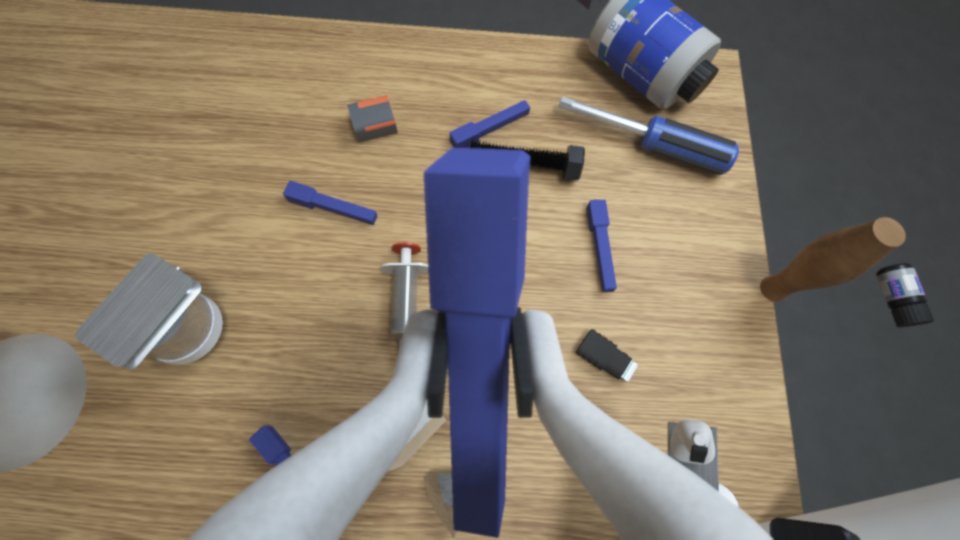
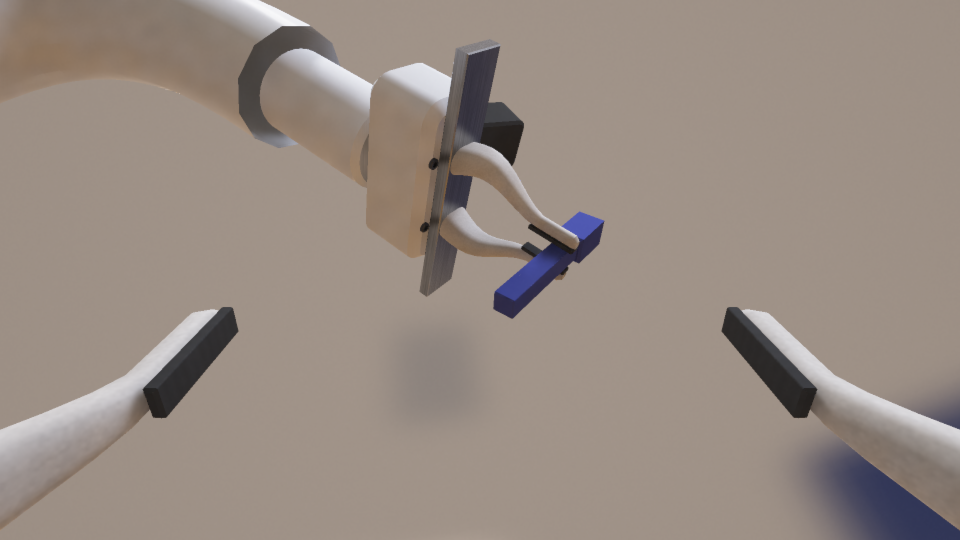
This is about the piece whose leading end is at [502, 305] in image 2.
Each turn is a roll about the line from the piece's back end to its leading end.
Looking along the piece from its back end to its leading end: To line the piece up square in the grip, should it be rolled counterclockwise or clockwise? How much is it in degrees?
Counterclockwise, 11°
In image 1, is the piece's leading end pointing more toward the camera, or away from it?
Away
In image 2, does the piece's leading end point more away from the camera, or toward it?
Toward
